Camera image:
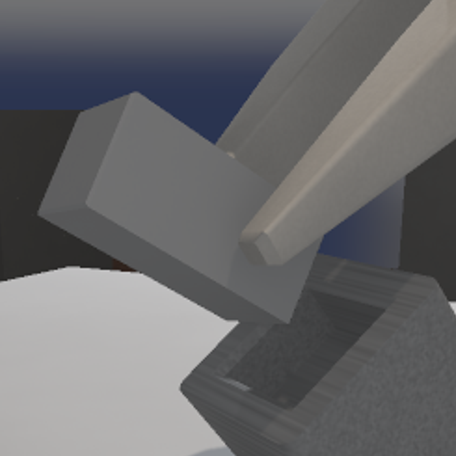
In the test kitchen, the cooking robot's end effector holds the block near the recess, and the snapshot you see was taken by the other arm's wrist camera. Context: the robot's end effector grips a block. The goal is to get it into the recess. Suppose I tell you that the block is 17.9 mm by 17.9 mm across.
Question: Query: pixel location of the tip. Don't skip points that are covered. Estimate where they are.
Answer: (277, 275)
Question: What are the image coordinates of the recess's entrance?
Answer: (298, 338)
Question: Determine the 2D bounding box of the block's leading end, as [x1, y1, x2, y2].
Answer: [231, 227, 327, 322]
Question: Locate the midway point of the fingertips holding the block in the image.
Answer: (208, 252)
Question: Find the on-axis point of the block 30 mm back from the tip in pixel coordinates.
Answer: (136, 188)
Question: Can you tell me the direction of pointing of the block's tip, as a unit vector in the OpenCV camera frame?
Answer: [0.77, 0.35, 0.53]
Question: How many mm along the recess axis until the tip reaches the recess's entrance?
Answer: 11 mm
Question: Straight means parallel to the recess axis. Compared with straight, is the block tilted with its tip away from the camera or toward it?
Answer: It's tilted with its tip away from the camera.
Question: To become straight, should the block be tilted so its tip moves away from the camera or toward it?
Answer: It should be tilted so its tip moves toward the camera.
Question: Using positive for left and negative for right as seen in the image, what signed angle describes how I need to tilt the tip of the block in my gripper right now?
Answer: 19°
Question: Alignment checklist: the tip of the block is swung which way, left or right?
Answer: right
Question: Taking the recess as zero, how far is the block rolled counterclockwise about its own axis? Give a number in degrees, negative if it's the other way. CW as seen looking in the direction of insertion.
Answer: 9
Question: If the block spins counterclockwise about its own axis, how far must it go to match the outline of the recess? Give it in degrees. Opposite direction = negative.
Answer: -9
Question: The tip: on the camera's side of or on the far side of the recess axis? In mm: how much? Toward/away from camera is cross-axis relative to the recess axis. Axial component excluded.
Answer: far side, 3 mm
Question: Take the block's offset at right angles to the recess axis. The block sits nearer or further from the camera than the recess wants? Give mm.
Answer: Further, 3 mm.
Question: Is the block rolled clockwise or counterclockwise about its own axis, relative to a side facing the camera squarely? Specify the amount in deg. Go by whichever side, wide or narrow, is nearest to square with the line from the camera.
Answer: counterclockwise, 19°
